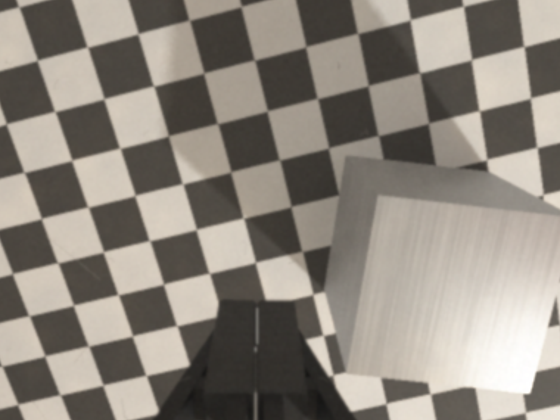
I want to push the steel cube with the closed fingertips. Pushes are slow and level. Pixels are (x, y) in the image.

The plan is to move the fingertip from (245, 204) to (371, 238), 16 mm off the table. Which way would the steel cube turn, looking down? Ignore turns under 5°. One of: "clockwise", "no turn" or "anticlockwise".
no turn
